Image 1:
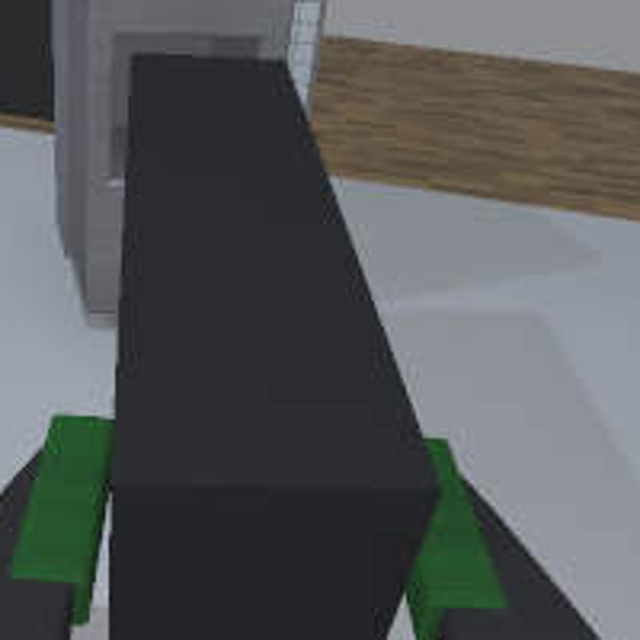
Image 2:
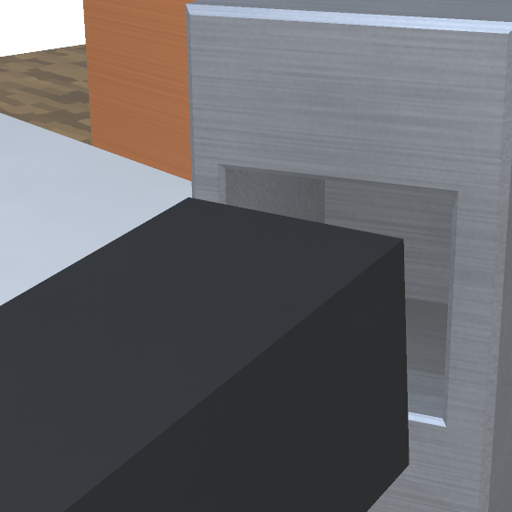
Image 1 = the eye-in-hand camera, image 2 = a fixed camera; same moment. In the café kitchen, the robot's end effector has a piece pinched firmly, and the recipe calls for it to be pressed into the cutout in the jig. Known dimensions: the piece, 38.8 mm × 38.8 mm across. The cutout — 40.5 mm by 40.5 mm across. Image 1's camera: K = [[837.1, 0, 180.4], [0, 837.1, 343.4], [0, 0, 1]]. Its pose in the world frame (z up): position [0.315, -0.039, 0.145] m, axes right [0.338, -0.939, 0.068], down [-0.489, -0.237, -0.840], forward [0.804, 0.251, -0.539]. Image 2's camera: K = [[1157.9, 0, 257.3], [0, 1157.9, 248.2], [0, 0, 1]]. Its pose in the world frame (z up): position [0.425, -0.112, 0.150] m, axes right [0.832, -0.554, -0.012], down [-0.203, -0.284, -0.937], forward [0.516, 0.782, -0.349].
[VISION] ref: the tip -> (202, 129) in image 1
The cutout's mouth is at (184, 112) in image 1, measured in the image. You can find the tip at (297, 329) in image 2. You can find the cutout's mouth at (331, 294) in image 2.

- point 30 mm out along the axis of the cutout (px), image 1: (211, 149)
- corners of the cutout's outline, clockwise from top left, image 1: (115, 36), (262, 39), (245, 179), (111, 181)
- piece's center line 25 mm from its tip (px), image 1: (208, 172)
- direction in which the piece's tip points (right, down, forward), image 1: [-0.03, -0.62, 0.78]
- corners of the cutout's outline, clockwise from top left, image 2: (222, 169), (451, 196), (440, 420), (227, 379)
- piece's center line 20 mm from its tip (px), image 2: (224, 388)
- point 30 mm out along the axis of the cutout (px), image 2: (261, 366)
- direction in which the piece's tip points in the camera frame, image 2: [0.56, -0.38, 0.73]
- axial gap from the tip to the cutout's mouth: 17.6 mm
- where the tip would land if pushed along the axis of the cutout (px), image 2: (335, 289)
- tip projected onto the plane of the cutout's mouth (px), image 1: (187, 108)
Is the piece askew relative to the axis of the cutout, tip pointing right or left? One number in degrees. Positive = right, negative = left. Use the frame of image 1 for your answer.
11
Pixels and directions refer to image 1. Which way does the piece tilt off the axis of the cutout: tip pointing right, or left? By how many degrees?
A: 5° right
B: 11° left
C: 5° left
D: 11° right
D
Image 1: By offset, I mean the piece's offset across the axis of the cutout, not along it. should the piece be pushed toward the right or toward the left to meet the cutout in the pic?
toward the left
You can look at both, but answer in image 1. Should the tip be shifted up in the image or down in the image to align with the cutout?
down
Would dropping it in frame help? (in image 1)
Yes
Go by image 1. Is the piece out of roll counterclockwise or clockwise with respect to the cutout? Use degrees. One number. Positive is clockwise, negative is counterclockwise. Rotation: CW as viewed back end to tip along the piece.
-1
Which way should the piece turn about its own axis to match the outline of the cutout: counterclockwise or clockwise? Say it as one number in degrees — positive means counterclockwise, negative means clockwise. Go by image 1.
-1
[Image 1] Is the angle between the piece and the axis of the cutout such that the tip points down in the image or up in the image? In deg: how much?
5° up
